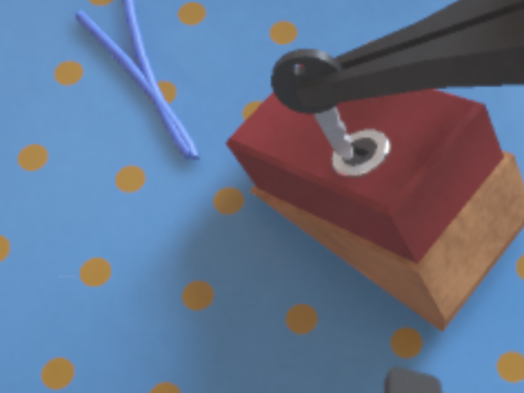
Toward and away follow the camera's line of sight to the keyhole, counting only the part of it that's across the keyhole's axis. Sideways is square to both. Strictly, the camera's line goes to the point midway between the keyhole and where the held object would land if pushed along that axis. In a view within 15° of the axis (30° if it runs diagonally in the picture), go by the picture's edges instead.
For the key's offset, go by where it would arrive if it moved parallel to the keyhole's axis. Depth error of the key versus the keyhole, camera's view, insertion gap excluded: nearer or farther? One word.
nearer
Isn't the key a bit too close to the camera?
Yes
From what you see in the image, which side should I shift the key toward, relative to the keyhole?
The right
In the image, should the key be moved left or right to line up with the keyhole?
Right
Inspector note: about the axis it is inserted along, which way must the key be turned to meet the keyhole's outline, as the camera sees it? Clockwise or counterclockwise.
clockwise
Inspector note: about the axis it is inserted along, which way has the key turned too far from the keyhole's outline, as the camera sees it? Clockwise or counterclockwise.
counterclockwise
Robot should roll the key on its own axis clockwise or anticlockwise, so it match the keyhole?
clockwise
